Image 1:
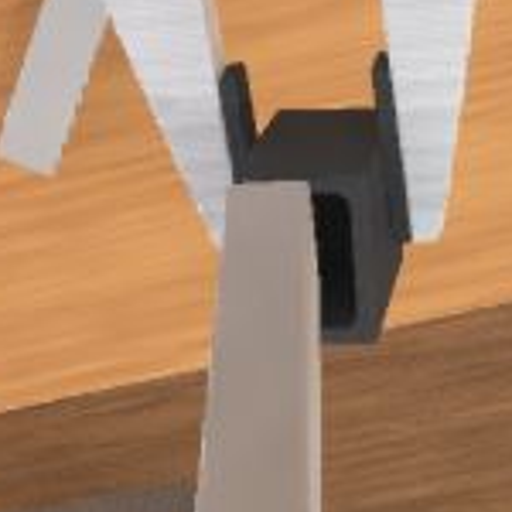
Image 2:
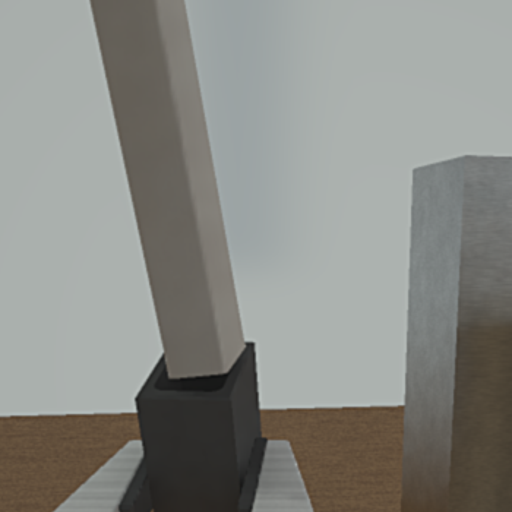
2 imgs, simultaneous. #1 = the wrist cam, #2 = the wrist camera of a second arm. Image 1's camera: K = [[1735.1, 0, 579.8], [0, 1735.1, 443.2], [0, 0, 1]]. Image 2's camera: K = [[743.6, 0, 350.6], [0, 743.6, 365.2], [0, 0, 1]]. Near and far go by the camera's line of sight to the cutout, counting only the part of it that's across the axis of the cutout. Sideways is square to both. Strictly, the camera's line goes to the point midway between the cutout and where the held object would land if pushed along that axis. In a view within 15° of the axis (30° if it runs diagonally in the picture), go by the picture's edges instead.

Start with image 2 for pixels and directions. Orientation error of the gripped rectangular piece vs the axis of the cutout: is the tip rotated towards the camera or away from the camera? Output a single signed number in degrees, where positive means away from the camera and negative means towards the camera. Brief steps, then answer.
If it were straight, the gripped rectangular piece would be seen about 63° from end-on
It's seen about 74° from end-on
Its rear end leans 74 - 63 = 11° away from the camera, so its tip points towards the camera
Answer: -11
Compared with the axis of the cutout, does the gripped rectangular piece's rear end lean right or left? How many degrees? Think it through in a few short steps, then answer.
Tip at [209, 361]
50 mm back along its center line: [144, 27]
If it were straight, that would be at [172, 22]
The difference has a component of 29.1 px left
At about 7.52 px/mm, that's 29.1 / 7.52 = 3.9 mm
Its rear end leans asin(3.9 / 50) = 4° that way, so its tip points right
Answer: left, 4 degrees
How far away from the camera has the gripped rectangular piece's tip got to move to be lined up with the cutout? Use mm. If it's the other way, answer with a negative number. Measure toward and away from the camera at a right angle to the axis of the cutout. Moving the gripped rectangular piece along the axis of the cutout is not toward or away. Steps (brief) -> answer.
Image 2: tip at [209, 361], cutout at [198, 366]
Image 1: tip at [273, 240], cutout at [305, 262]
Let g be the gap along the axis, d the offset away from image 2's camera, and s the offset to the right in image 2
s ≈ 1.8 mm
In image 2 it looks 0.7 mm out along the axis: 0.89 g + 0.46 d = 0.7
In image 1 it looks -4.3 mm across the axis (right is positive): 0.7 d - 0.72 s = -4.3
Solving: g = 3.0 mm, d = -4.3 mm
Answer: 4.3
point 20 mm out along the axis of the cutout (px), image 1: [277, 321]
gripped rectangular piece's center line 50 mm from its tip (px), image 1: [263, 488]
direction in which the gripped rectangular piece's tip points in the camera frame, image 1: [-0.13, -0.55, 0.83]
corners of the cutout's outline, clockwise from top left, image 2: [178, 343], [241, 345], [221, 392], [150, 390]
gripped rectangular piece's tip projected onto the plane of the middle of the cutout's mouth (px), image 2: [210, 377]
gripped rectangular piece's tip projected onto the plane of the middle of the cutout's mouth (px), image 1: [277, 233]
